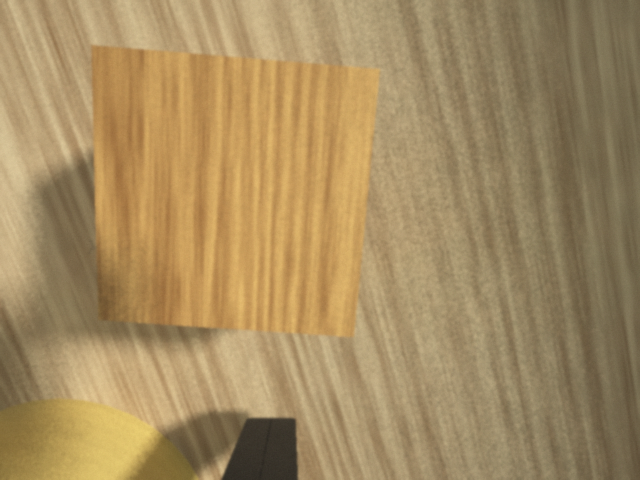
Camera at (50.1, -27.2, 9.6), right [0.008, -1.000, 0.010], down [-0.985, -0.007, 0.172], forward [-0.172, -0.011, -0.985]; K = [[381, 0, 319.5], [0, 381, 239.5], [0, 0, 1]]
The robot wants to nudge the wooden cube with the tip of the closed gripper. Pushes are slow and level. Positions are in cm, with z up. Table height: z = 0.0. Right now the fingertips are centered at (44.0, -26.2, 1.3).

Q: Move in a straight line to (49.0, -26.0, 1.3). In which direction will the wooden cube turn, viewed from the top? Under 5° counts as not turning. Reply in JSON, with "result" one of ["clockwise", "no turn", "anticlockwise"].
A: {"result": "no turn"}

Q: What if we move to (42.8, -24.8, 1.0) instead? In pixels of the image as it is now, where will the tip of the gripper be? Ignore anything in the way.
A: (219, 465)
